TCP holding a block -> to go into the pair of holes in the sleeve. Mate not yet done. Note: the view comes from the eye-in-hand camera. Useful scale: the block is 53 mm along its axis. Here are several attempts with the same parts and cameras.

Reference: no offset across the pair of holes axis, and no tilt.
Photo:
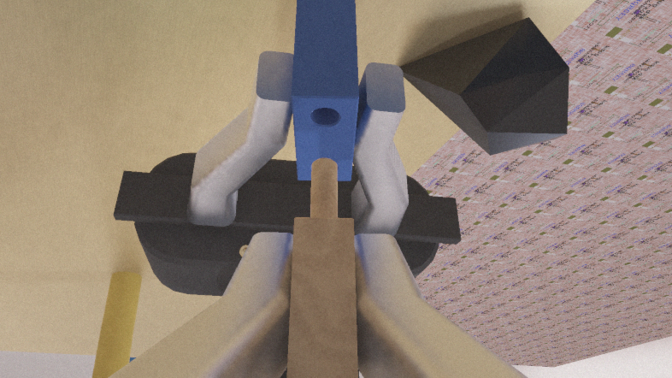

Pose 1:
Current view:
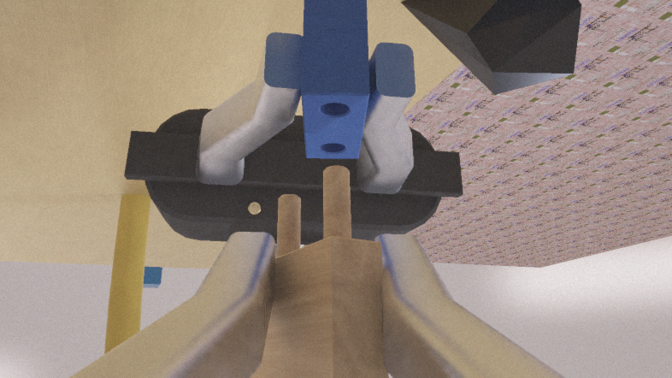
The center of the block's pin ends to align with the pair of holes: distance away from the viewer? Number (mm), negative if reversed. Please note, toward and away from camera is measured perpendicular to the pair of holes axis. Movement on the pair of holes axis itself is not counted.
4.3
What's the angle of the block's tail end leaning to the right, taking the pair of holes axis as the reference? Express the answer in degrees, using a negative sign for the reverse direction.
1
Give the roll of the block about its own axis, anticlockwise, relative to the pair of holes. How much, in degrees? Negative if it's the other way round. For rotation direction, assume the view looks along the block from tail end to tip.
-29
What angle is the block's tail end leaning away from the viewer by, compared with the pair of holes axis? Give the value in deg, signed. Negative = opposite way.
1
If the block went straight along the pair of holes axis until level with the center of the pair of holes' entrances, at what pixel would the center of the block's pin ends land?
(312, 123)

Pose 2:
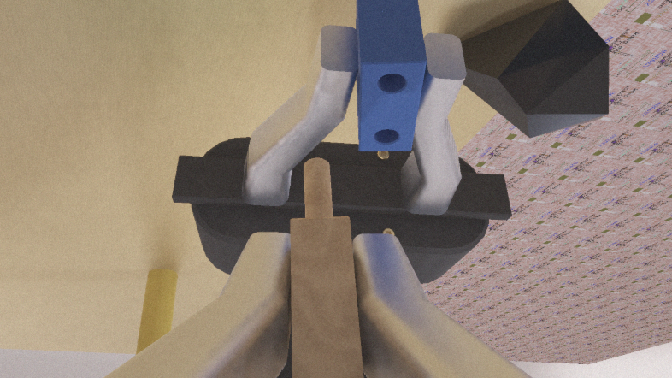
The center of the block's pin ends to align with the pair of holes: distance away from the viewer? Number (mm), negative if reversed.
-0.3
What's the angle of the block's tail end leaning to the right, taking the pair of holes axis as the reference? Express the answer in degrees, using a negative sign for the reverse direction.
3
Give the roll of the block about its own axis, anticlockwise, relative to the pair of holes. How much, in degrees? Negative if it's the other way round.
-3
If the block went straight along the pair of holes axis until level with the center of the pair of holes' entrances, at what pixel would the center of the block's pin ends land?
(318, 115)

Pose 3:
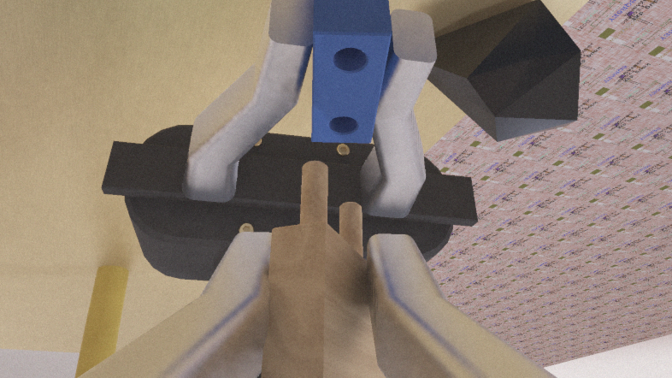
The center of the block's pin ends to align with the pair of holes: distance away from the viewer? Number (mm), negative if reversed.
-17.3
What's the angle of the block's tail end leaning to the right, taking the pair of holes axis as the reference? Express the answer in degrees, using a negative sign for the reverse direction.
-1
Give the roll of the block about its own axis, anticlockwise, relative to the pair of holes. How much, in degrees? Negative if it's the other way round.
24
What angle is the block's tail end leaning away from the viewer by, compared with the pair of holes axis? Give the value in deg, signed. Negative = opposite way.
3
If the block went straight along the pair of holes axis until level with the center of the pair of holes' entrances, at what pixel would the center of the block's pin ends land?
(333, 142)

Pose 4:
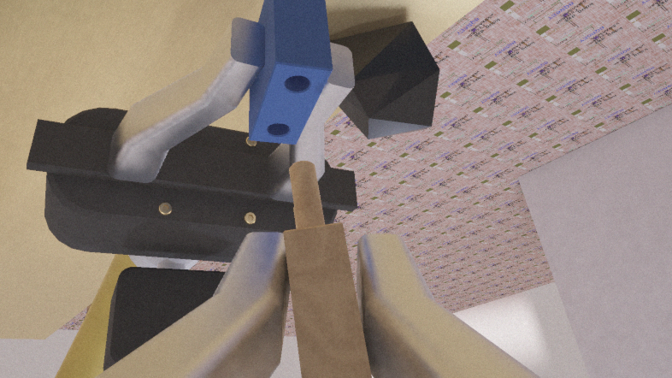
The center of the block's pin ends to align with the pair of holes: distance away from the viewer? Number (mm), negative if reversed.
9.5
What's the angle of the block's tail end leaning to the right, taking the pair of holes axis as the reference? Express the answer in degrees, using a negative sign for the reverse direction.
5
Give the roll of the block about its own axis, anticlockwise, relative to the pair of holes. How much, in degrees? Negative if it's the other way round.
17
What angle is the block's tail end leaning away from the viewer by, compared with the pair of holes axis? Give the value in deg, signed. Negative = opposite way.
3
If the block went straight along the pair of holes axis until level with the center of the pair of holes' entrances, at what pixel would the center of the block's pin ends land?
(297, 86)

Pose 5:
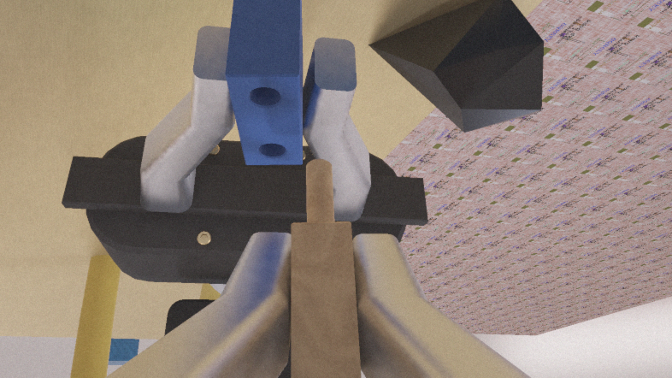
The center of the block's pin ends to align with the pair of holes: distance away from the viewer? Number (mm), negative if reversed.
-7.9
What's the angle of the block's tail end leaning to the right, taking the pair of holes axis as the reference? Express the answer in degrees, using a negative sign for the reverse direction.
1
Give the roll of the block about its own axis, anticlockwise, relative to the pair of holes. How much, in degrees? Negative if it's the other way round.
1
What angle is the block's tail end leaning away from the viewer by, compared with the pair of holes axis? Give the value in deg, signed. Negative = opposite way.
0
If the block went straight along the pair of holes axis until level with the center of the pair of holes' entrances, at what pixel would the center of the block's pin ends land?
(318, 145)

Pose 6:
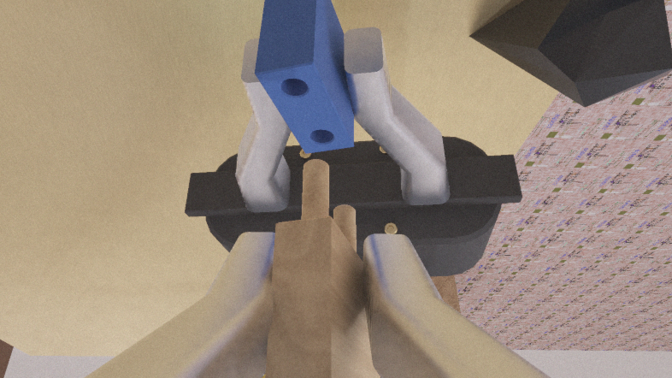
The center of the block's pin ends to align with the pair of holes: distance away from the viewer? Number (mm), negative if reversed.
1.8
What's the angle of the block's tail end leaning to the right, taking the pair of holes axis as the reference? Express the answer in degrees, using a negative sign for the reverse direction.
1
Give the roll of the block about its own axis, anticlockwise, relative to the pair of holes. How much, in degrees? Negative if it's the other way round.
0
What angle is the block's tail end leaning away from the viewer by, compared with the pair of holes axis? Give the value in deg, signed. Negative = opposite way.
0
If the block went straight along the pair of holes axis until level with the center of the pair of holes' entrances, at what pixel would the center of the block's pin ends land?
(332, 111)

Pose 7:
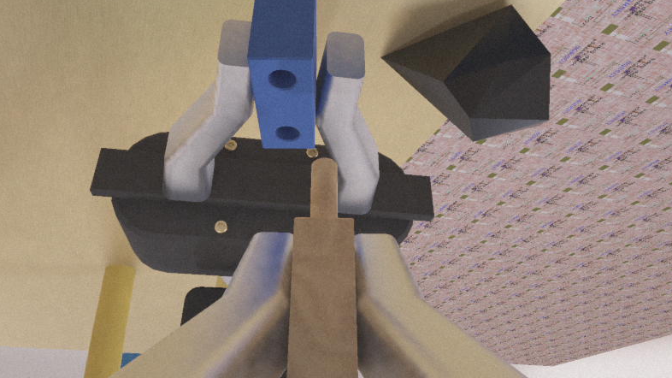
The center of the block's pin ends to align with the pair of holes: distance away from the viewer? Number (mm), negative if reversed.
-2.3
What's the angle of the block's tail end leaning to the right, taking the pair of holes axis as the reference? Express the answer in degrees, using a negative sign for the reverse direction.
0
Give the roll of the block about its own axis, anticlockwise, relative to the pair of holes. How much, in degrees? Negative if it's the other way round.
0
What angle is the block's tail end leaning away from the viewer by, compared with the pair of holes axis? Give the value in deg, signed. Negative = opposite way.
0
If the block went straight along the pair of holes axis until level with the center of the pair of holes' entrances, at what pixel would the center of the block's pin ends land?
(324, 116)
